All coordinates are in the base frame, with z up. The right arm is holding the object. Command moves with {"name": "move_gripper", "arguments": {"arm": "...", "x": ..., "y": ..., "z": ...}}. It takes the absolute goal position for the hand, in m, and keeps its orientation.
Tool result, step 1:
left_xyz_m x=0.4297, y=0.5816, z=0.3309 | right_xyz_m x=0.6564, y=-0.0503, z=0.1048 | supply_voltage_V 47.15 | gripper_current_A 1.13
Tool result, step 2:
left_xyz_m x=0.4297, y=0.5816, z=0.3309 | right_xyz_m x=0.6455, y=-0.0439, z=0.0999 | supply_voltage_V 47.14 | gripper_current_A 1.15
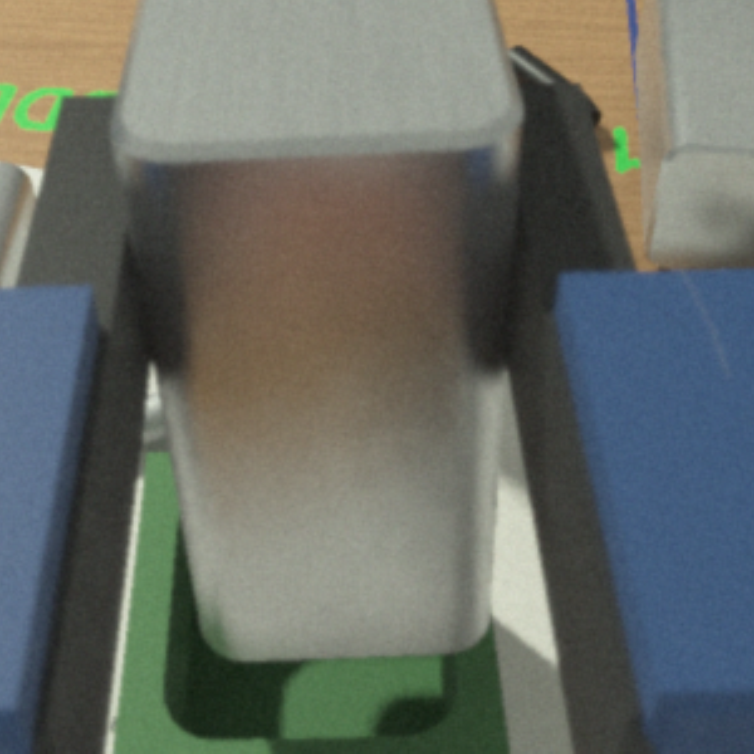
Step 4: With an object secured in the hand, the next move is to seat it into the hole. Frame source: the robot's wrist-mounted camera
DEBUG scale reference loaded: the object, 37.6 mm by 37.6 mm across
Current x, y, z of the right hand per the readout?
x=0.6455, y=-0.0439, z=0.0999

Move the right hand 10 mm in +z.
{"name": "move_gripper", "arguments": {"arm": "right", "x": 0.6455, "y": -0.0439, "z": 0.1099}}
